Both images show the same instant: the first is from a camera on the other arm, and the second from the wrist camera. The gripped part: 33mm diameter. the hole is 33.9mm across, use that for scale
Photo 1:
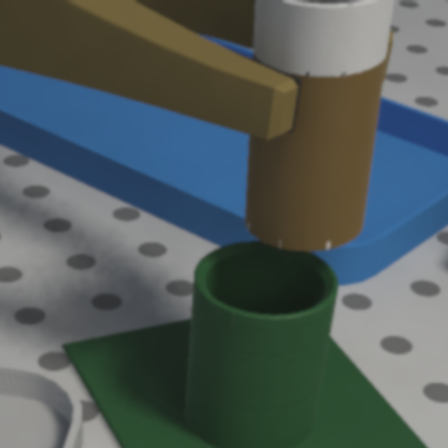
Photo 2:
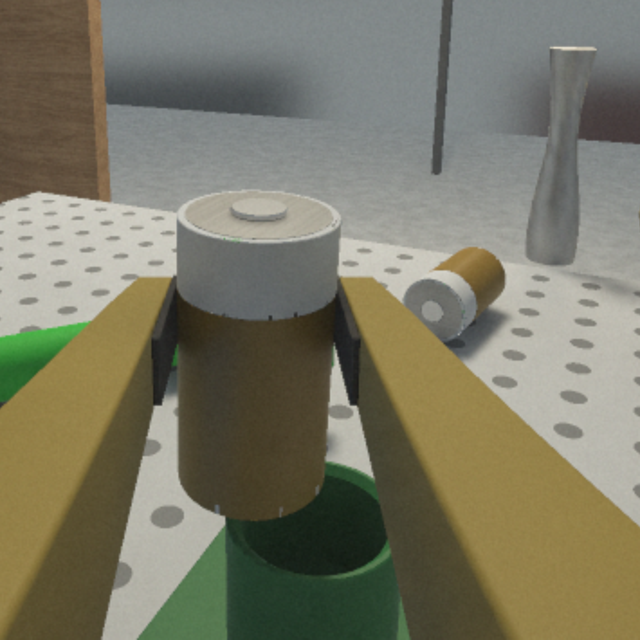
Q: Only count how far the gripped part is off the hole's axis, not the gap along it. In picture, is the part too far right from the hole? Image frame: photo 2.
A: No
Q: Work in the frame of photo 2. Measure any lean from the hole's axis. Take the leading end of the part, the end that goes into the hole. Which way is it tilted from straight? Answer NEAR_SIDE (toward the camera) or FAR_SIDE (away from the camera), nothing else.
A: FAR_SIDE
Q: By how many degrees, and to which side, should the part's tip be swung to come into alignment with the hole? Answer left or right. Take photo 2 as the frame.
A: 2 degrees, right
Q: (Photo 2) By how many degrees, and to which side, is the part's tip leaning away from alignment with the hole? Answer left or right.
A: 2 degrees, left
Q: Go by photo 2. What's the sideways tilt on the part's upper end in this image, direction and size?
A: Right, 2°
